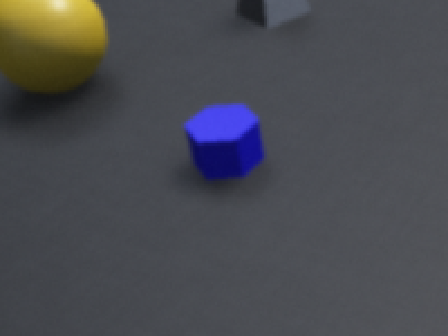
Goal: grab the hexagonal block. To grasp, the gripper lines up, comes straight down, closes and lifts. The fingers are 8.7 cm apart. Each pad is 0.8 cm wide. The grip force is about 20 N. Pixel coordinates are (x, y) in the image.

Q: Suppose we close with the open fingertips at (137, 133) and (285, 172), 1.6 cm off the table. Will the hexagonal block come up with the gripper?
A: No
